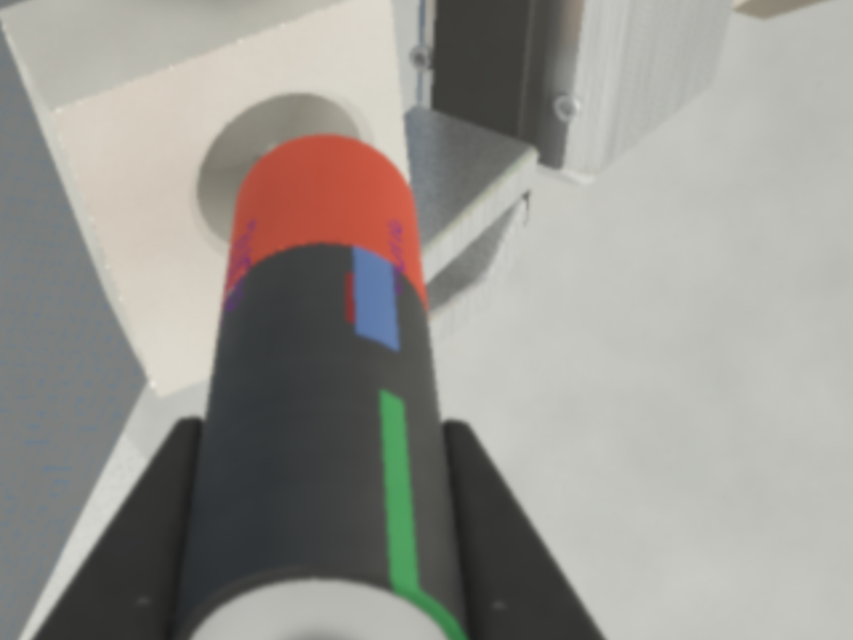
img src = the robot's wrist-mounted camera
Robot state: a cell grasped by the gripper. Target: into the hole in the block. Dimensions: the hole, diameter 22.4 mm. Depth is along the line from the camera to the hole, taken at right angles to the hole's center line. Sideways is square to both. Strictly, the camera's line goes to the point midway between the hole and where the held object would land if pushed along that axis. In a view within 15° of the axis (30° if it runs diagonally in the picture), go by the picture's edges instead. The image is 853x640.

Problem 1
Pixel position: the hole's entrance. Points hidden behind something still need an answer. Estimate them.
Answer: (285, 181)
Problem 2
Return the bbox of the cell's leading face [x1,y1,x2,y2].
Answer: [235, 132, 415, 297]
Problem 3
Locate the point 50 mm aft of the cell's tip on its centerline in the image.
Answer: (321, 494)
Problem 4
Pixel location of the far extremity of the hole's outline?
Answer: (325, 234)
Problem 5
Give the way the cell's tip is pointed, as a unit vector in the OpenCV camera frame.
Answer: [0.01, -0.62, 0.79]
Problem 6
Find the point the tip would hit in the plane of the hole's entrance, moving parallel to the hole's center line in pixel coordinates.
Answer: (285, 165)
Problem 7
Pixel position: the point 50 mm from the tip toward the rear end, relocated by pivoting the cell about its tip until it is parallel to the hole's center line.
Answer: (551, 524)
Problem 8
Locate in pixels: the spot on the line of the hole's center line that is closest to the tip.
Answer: (324, 235)
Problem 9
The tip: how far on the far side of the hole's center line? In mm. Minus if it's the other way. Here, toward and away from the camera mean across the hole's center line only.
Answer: -2.0
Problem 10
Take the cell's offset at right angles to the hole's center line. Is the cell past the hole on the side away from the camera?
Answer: No
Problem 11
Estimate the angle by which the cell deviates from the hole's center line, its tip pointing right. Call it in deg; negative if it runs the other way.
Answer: +16
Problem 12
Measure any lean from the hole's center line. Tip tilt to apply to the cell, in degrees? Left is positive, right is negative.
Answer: +16°
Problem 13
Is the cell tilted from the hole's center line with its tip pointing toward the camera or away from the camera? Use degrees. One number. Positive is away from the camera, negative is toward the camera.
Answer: +21
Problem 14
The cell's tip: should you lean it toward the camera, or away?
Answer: toward
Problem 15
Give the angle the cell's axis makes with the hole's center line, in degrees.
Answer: 26 degrees
